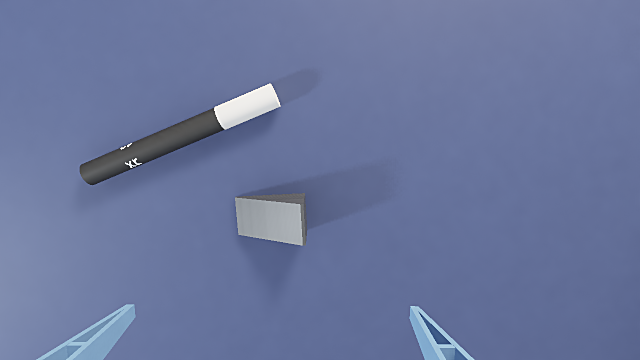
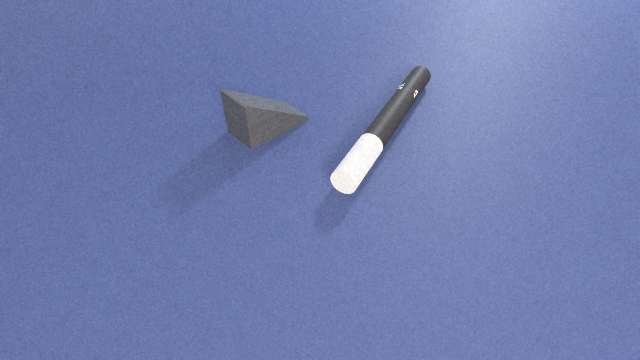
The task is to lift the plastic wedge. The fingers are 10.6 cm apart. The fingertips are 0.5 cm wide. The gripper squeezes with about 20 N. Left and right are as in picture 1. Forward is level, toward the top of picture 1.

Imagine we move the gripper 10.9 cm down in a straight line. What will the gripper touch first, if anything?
Nothing
